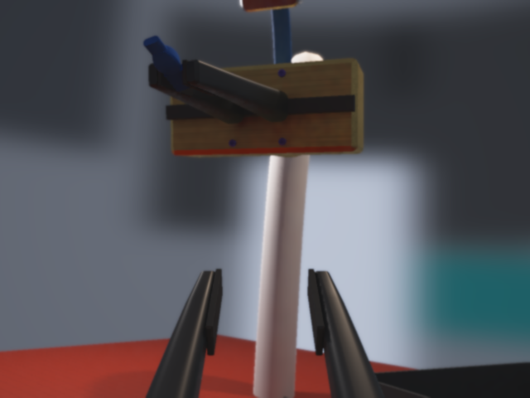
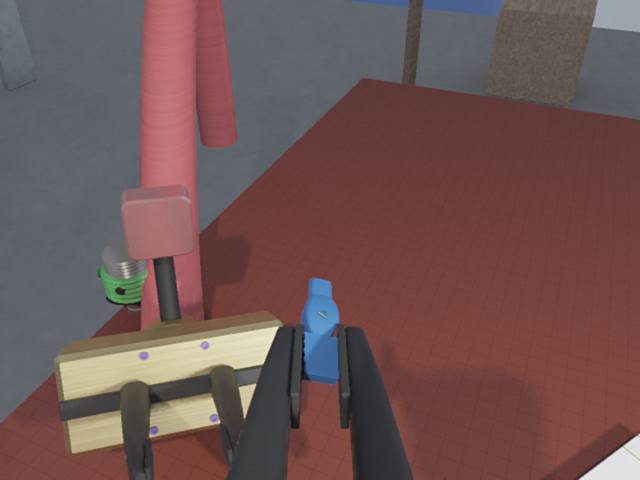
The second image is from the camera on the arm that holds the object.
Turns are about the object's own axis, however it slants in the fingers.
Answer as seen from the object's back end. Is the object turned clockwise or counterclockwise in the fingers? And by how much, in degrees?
17 degrees clockwise
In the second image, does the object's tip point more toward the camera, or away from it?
away
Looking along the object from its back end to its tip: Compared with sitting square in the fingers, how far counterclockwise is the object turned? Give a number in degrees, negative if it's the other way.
-17
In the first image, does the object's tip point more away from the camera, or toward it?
toward
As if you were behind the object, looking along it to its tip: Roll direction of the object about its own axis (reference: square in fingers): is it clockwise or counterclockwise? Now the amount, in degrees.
17 degrees clockwise
